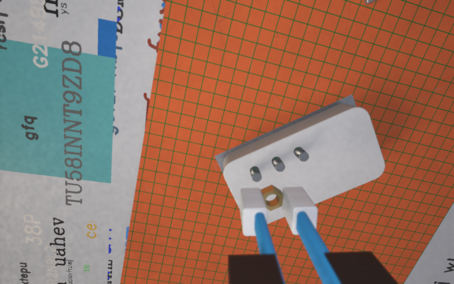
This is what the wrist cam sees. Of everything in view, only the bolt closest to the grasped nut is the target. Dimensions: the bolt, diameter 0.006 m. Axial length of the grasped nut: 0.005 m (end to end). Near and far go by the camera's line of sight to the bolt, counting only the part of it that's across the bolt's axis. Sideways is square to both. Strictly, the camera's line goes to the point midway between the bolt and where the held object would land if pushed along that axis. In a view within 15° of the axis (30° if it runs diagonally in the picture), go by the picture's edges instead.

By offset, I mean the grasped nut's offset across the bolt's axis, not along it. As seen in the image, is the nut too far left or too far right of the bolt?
Too far right

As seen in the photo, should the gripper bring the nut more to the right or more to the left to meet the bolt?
It should bring it more to the left.

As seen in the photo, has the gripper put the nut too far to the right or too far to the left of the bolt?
It has put it too far to the right.

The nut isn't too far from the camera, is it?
No, it isn't.

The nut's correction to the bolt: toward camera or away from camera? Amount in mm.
Away from camera, 2.3 mm.
